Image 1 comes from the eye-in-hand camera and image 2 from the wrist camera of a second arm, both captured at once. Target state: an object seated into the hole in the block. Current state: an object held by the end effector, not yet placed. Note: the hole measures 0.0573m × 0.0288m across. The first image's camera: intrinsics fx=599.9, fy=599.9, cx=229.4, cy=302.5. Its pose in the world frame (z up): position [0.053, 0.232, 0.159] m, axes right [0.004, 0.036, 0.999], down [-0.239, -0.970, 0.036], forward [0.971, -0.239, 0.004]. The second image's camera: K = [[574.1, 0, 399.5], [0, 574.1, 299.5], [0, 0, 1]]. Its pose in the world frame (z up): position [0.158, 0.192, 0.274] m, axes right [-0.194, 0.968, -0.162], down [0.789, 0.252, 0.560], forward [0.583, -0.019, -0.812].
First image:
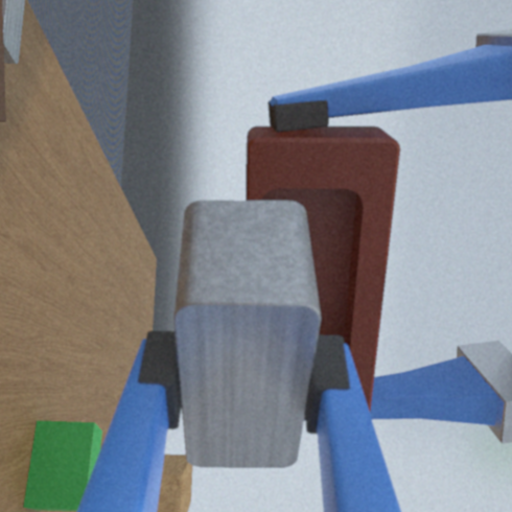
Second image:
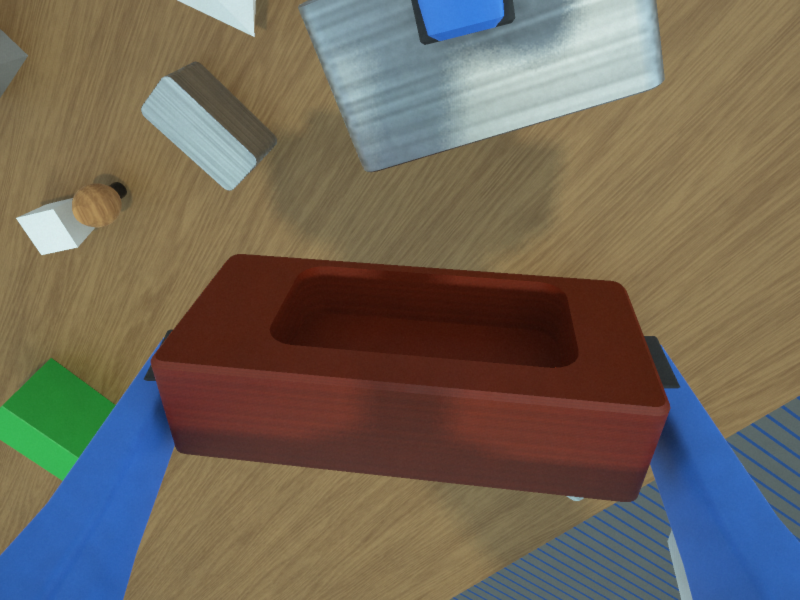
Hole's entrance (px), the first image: (306, 285)
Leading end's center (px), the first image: (242, 294)
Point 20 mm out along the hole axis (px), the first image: (312, 314)
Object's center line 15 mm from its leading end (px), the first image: (243, 343)
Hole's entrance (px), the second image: (425, 310)
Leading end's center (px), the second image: (502, 112)
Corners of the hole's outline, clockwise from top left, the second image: (303, 264), (564, 283), (582, 370), (261, 342)
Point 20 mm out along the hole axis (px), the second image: (428, 218)
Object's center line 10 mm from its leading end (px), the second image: (488, 59)
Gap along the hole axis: 34.4 mm
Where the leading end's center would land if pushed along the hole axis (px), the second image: (485, 269)
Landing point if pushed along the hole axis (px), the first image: (244, 246)
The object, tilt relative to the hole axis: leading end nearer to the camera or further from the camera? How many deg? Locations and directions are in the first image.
Nearer, 20 degrees
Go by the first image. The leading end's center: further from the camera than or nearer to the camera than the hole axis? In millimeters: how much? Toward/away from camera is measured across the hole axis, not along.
Nearer, 14.0 mm
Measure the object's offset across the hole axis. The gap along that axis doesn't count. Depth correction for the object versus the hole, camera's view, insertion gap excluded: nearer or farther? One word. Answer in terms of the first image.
farther
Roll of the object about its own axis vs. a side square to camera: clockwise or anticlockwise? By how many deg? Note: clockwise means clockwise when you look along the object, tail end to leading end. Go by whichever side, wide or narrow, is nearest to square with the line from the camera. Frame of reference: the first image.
Clockwise, 2 degrees
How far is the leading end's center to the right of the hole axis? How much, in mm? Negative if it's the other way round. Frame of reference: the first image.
-16.7
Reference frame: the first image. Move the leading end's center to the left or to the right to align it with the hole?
Right
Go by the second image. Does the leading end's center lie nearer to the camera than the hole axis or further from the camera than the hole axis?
Further
